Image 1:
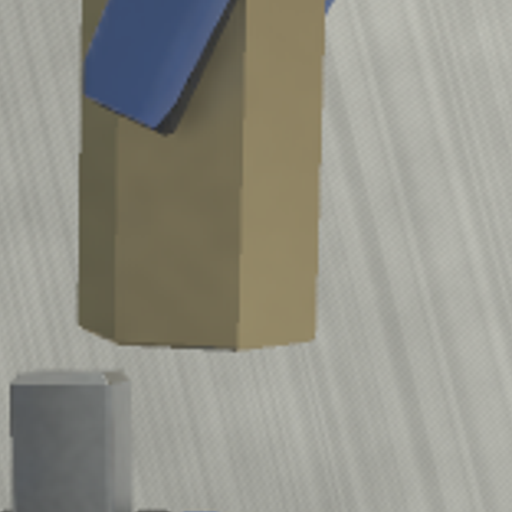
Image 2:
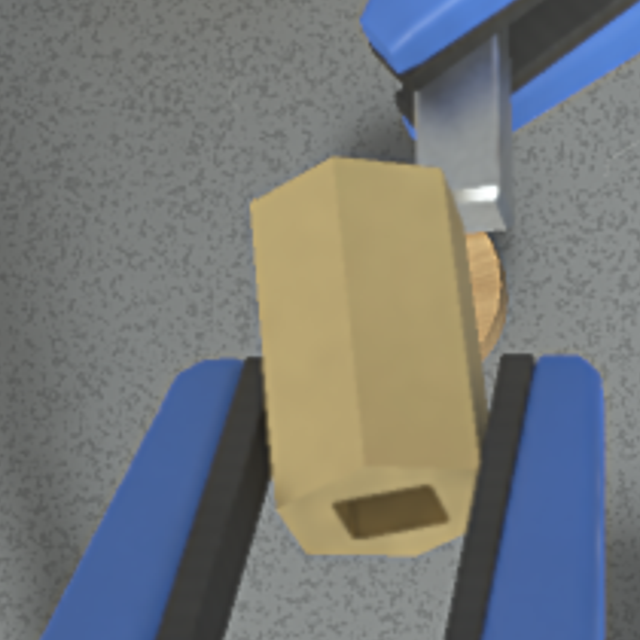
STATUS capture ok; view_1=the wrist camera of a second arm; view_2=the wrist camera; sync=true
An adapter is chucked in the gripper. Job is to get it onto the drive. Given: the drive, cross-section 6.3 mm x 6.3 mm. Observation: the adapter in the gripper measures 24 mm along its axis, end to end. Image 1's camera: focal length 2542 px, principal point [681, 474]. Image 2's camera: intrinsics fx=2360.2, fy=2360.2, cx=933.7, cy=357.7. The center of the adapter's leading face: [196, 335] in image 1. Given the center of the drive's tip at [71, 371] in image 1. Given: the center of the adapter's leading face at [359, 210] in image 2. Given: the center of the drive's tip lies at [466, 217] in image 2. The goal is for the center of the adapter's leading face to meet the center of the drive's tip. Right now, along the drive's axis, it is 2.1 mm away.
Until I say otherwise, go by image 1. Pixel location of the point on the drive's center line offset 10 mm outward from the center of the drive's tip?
[68, 212]

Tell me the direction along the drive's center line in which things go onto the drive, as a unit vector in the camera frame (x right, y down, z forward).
[0.00, 1.00, 0.08]

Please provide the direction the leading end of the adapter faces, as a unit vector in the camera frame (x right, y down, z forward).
[-0.06, 0.98, 0.18]

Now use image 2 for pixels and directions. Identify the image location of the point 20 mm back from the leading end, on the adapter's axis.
[386, 459]

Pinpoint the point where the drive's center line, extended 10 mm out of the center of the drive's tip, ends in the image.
[469, 339]

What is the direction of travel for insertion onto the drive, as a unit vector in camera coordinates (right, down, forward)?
[-0.10, -0.91, 0.40]

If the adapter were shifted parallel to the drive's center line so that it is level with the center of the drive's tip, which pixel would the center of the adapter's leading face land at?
[358, 184]

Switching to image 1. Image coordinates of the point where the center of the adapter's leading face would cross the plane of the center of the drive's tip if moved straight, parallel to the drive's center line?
[196, 367]

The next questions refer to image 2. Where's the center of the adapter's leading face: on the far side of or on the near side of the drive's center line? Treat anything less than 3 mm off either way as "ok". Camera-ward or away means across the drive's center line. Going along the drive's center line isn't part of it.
near side

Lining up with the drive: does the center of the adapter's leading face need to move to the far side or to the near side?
far side

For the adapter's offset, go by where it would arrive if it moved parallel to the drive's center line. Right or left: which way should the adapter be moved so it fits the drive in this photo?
right

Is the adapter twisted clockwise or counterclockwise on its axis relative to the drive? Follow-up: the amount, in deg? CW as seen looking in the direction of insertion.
0.0°

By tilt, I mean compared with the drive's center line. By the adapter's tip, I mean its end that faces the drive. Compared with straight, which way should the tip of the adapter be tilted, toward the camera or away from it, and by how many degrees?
Toward the camera, 4.3°

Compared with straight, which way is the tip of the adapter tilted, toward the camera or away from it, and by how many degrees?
Away from the camera, 4.3°

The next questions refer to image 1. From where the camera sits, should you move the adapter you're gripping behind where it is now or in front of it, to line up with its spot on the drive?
In front

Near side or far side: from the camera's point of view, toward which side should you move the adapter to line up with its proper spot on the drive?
Near side

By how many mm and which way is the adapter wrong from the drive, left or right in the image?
8 mm right
